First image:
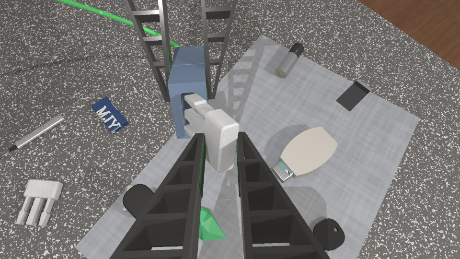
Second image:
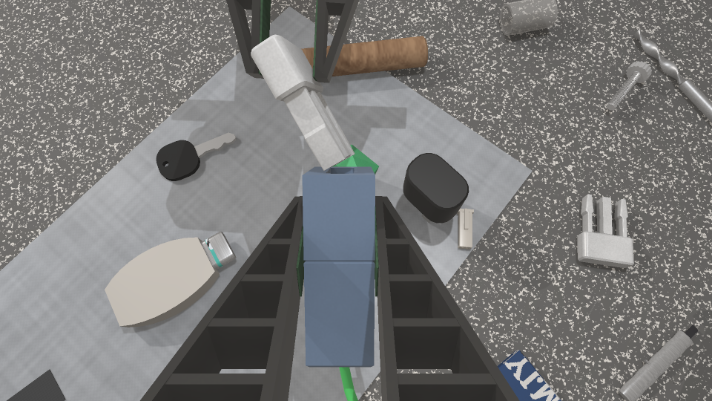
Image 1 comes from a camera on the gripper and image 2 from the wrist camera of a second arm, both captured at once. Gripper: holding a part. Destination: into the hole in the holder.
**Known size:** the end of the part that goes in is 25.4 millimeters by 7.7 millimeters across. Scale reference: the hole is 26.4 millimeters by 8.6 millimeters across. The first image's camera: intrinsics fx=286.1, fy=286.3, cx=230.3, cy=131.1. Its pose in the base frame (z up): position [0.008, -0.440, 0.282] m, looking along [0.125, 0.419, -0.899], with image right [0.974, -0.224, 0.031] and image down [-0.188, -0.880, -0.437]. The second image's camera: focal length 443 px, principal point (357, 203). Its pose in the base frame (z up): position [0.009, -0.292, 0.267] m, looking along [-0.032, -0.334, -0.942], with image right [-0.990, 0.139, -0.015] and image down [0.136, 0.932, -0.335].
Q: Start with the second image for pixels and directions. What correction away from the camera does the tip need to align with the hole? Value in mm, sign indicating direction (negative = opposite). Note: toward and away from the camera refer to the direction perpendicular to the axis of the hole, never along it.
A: 2.1
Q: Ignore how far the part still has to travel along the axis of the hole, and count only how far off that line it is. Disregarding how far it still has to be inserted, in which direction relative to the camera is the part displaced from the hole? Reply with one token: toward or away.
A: toward
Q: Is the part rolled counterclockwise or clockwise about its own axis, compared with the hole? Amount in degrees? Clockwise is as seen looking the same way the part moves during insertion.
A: 8.0 degrees clockwise
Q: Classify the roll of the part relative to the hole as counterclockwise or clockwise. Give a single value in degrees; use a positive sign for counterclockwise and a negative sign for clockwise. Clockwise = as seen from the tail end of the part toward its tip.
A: -8.0
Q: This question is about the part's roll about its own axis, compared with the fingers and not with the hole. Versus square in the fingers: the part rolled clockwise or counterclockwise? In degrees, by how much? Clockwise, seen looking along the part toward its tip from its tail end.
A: 8.9 degrees clockwise
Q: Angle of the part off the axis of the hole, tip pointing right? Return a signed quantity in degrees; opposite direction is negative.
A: 29.4
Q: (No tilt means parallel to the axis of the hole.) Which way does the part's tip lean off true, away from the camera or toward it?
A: Toward
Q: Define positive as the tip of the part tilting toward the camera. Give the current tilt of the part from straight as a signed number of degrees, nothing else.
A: 3.9
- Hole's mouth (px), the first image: (190, 112)
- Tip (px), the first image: (190, 111)
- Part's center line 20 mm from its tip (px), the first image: (207, 128)
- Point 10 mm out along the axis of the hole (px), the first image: (189, 121)
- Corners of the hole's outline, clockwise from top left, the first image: (180, 93), (195, 92), (199, 129), (185, 130)
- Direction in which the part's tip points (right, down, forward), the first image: [-0.56, -0.51, 0.65]
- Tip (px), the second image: (340, 161)
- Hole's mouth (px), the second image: (341, 170)
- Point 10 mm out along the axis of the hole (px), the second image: (340, 140)
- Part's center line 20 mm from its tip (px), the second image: (309, 107)
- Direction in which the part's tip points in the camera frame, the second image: [0.49, 0.87, 0.09]
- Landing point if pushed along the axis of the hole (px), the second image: (340, 170)
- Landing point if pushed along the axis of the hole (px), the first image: (190, 109)
